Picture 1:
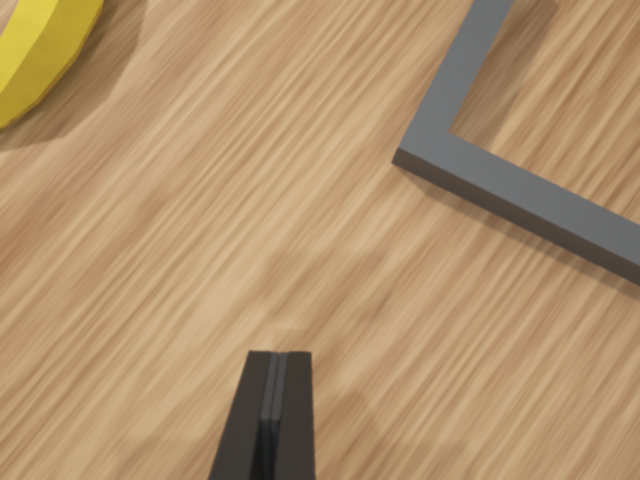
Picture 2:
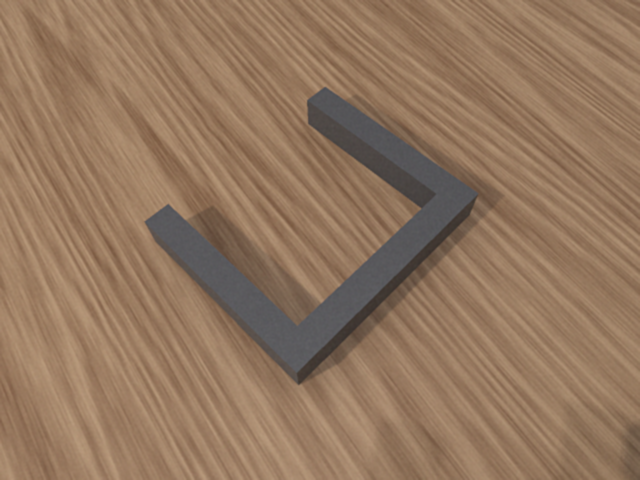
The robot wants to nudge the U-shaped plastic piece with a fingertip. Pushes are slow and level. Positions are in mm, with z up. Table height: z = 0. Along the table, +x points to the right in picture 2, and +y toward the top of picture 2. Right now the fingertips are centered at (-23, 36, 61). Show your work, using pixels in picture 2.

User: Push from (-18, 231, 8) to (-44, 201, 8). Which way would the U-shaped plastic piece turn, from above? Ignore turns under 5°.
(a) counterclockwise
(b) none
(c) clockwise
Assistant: Center of mass: (334, 234)
Path: (437, 134) to (393, 179)
Looking along the push, its line passes 1 mm left of the center of mass.
That leaves almost no lever to turn it.
Answer: b
